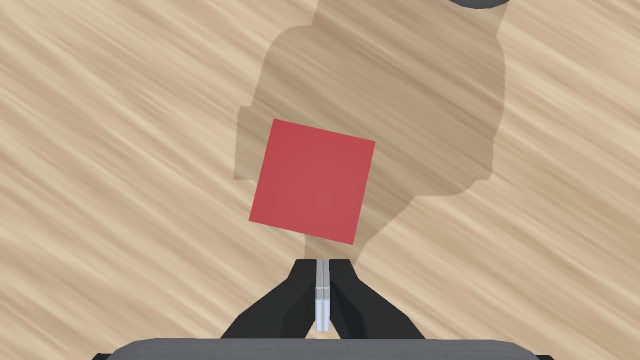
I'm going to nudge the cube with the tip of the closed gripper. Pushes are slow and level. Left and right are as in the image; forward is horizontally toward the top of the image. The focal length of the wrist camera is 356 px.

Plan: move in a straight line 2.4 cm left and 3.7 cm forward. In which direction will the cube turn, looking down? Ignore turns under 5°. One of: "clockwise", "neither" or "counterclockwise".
clockwise

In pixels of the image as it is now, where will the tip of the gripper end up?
[264, 185]

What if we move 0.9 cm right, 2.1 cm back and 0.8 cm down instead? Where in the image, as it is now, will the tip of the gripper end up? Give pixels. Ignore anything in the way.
[344, 326]

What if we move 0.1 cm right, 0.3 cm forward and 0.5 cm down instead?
[326, 267]

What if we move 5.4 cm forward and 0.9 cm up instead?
[322, 140]
